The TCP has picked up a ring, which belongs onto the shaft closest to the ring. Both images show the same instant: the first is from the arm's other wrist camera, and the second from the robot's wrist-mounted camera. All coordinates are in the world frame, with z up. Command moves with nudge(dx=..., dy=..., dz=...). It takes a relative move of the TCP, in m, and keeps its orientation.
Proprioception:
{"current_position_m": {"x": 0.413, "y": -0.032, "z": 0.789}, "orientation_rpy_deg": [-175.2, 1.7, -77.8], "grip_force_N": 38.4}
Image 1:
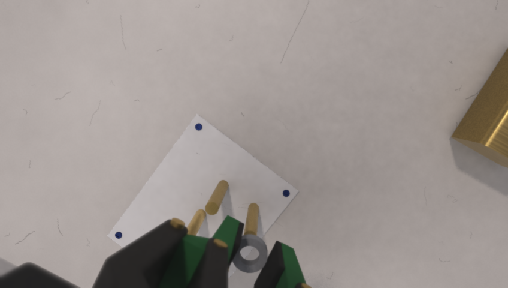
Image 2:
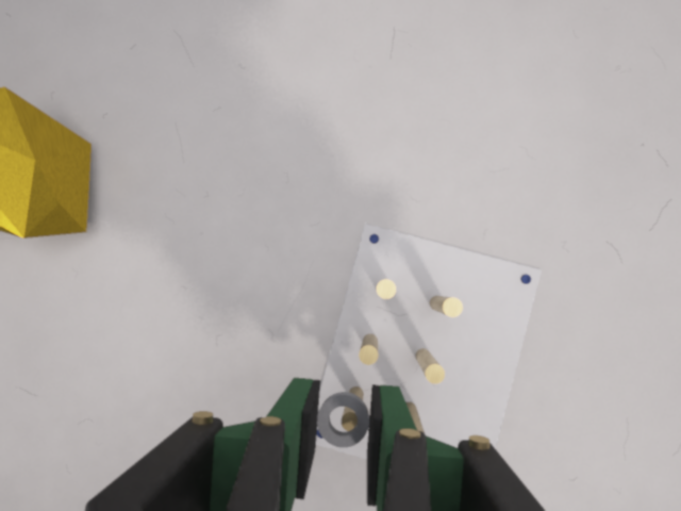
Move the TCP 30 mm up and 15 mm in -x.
nudge(dx=-0.015, dy=0.000, dz=0.030)
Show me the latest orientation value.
[-175.2, 1.7, -77.8]
